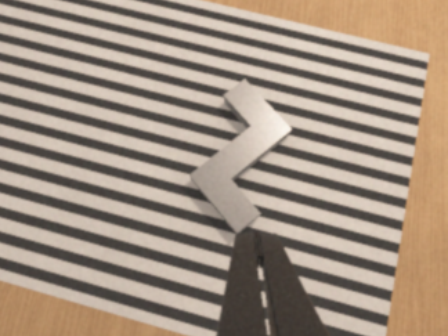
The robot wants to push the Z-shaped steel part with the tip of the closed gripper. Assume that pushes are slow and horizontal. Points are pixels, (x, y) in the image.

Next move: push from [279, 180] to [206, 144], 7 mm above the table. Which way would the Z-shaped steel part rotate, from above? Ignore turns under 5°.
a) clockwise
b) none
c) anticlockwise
a
